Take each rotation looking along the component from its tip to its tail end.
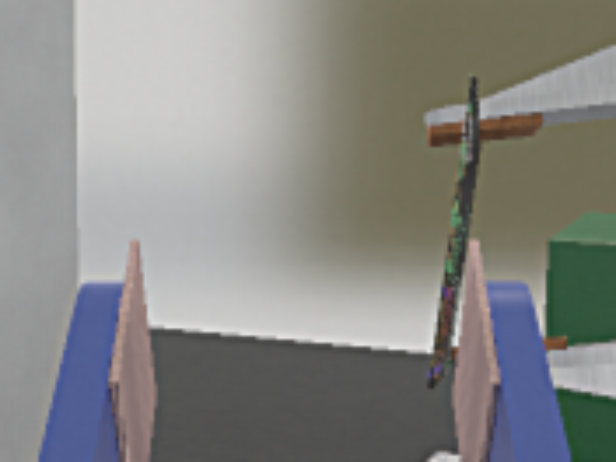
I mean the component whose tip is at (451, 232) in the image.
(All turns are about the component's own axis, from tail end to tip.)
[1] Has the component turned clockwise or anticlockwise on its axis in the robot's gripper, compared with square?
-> clockwise
